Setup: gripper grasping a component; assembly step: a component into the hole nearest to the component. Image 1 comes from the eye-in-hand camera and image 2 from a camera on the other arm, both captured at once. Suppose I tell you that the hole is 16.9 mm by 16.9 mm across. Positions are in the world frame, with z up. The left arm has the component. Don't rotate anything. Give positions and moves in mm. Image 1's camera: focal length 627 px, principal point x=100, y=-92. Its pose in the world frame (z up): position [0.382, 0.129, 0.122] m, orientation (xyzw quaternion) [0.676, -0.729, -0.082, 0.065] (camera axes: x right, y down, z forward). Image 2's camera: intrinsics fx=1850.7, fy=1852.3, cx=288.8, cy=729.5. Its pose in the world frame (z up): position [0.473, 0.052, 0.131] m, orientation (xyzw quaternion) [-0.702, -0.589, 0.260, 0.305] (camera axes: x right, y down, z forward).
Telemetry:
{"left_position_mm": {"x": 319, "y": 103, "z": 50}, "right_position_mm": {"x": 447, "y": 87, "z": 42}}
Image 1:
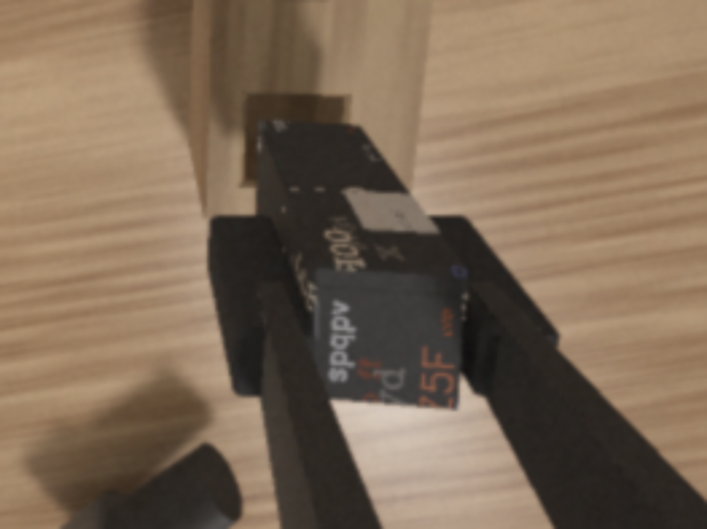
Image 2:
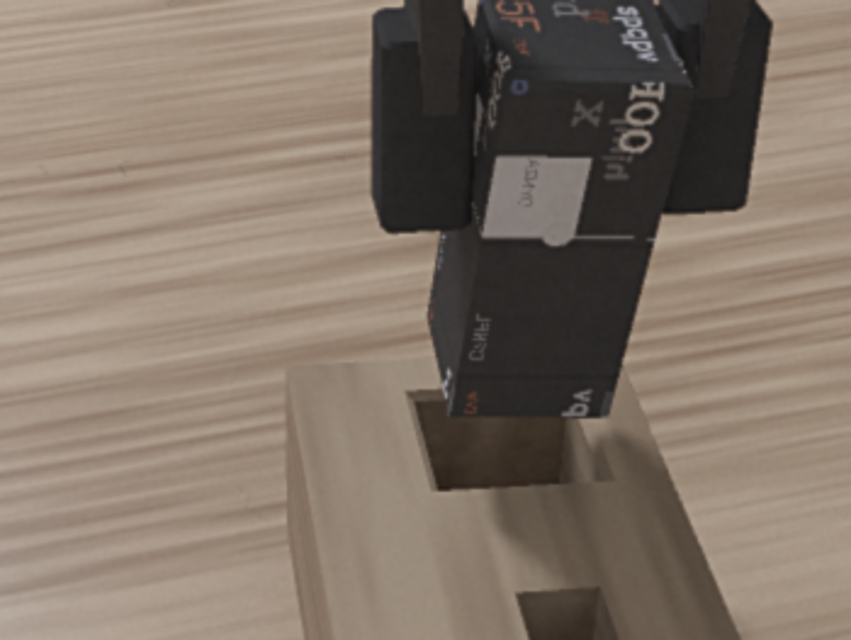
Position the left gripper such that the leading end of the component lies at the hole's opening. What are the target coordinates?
{"x": 319, "y": 103, "z": 42}
